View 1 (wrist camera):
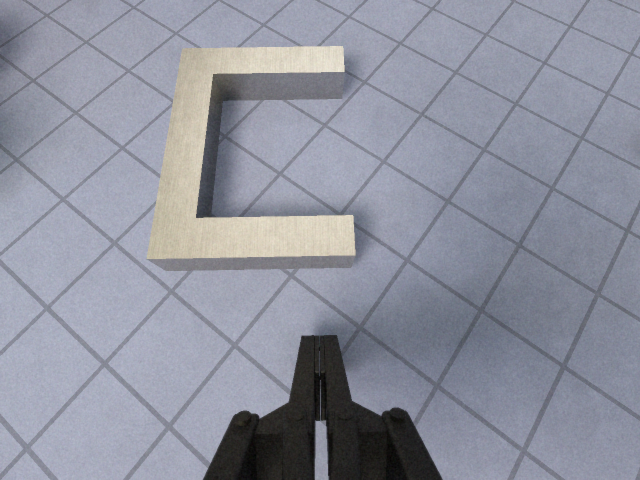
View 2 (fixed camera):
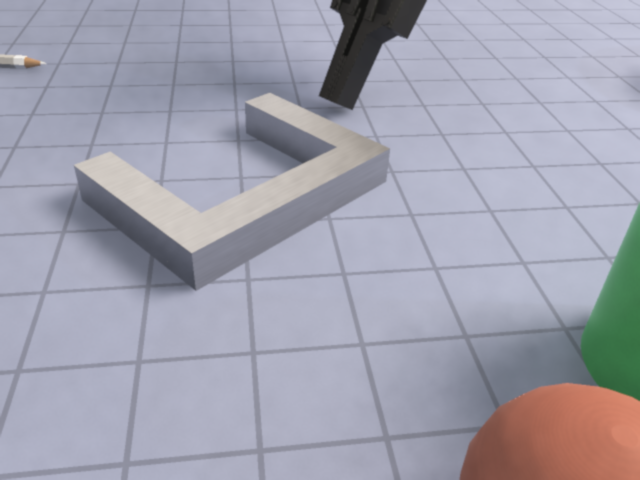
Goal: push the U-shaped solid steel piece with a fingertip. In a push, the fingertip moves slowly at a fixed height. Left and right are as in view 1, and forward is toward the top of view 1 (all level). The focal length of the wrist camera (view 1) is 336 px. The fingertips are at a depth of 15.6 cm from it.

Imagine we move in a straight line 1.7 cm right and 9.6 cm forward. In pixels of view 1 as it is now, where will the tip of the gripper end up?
(350, 176)

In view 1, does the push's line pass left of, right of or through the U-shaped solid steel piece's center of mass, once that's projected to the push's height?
Right of it

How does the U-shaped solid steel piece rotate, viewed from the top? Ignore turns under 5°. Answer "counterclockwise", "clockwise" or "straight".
counterclockwise

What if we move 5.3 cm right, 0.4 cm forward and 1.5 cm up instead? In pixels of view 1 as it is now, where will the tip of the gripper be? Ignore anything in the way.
(444, 346)

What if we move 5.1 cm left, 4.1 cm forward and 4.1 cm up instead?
(188, 243)
